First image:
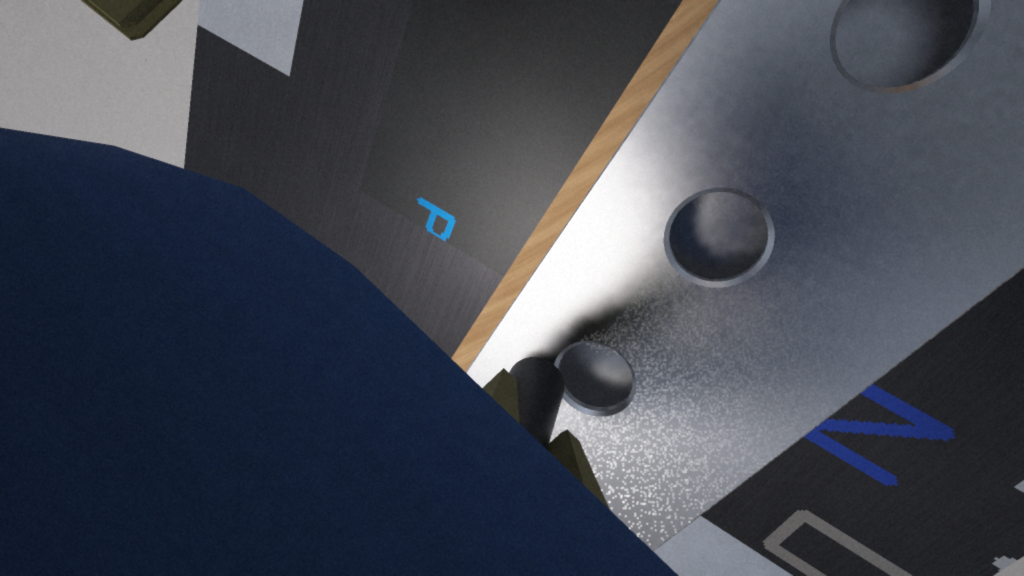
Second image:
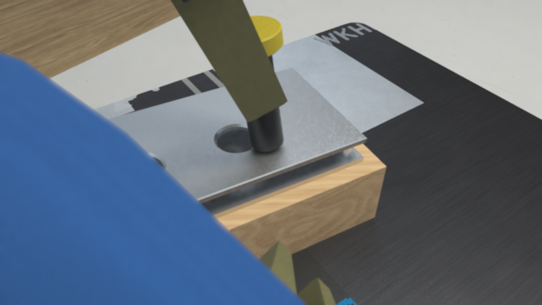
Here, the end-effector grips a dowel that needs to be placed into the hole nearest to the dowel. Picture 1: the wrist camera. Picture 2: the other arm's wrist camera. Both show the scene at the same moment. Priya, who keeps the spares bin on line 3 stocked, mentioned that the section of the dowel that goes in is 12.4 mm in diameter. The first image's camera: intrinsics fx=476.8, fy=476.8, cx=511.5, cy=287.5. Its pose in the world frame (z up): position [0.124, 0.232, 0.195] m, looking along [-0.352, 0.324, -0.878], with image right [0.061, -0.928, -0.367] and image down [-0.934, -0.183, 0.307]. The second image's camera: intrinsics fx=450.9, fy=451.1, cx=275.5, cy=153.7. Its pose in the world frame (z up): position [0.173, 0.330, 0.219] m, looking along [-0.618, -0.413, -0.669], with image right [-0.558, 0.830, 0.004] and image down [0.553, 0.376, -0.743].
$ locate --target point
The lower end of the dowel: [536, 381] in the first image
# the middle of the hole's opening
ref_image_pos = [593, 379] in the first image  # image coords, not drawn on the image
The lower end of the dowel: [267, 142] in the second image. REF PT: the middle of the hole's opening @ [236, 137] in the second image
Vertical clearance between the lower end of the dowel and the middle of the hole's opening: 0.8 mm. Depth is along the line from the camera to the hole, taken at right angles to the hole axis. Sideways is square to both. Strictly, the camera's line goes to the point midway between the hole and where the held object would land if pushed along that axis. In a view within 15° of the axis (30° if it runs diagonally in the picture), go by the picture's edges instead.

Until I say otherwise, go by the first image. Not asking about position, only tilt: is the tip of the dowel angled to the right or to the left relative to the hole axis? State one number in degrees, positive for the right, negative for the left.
-6
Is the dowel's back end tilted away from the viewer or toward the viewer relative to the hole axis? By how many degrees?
toward, 4 degrees
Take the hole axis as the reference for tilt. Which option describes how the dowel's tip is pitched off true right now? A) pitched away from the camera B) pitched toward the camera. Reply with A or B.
A
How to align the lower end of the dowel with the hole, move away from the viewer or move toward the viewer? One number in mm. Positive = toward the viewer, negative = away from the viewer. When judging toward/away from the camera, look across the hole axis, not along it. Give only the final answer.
7.2
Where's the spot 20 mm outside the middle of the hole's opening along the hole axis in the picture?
[567, 435]
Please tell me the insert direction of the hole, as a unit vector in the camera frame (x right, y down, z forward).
[0.37, -0.31, 0.88]
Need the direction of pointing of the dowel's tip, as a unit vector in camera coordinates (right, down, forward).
[0.25, -0.30, 0.92]
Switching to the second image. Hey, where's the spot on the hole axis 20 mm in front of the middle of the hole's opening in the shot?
[233, 94]
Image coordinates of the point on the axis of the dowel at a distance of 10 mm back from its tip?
[263, 120]
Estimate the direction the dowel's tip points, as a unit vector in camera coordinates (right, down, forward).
[0.12, 0.77, 0.63]
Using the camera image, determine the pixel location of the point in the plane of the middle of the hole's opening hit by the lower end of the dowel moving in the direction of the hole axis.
[267, 144]
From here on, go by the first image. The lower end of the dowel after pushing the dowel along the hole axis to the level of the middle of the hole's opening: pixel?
[537, 379]
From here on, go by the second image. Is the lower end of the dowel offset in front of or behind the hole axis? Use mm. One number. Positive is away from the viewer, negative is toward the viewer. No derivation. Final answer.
-4.5
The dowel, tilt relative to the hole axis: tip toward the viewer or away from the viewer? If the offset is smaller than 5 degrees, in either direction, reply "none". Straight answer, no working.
none
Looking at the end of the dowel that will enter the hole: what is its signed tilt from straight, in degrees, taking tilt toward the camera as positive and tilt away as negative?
3°
